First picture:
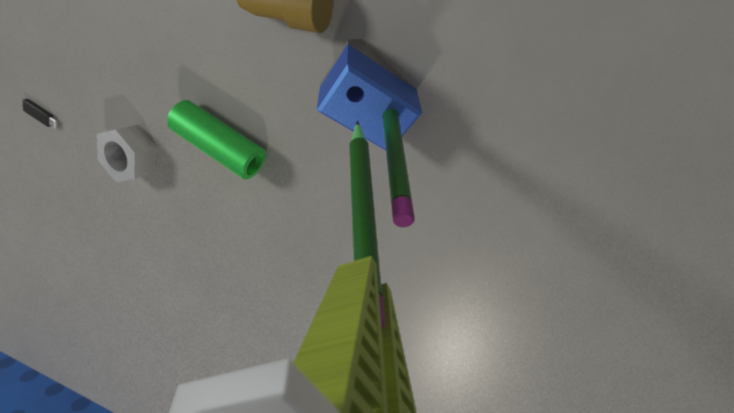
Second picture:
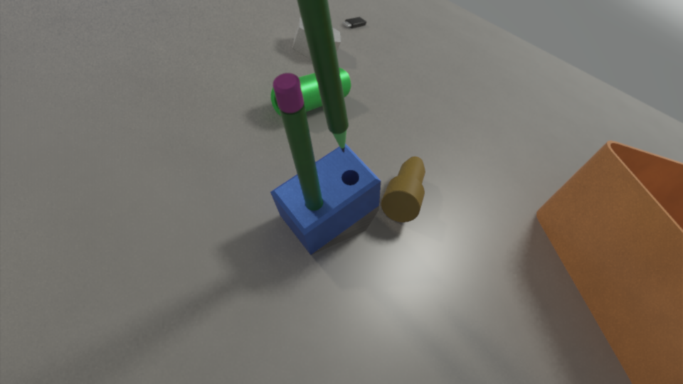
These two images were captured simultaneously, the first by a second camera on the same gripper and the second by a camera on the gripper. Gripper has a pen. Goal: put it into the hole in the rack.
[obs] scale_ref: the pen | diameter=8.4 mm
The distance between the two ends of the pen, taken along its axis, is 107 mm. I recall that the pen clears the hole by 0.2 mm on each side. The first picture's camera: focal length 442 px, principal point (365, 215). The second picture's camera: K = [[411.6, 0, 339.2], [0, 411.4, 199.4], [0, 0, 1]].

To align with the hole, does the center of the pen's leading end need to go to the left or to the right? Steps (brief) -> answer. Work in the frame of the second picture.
Leading end at (343, 151), hole at (350, 177)
Gap along the axis ≈ 22.6 mm
Pushed straight in, it lands at (345, 177)
Its miss has a component of 4.9 px to the left
Scale that way ≈ 2.06 px/mm
Offset = 4.9 / 2.06 = 2.4 mm
Answer: Right

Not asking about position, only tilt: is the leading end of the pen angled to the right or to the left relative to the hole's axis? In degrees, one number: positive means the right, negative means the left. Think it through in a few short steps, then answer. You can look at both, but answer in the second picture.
Leading end at (343, 151)
50 mm back along its center line: (326, 68)
If it were straight, that would be at (337, 66)
The difference has a component of 11.0 px to the left
At about 3.04 px/mm, that's 11.0 / 3.04 = 3.6 mm
Its tail end leans asin(3.6 / 50) = 4° that way, so its leading end points to the right
Answer: +4
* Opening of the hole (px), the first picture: (355, 94)
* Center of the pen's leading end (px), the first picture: (357, 121)
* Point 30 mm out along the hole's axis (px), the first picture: (355, 124)
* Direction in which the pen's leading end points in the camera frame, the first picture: [-0.05, -0.70, 0.71]
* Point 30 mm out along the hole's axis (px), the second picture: (348, 141)
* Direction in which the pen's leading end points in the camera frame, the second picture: [0.12, 0.45, 0.89]
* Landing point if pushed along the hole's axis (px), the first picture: (357, 98)
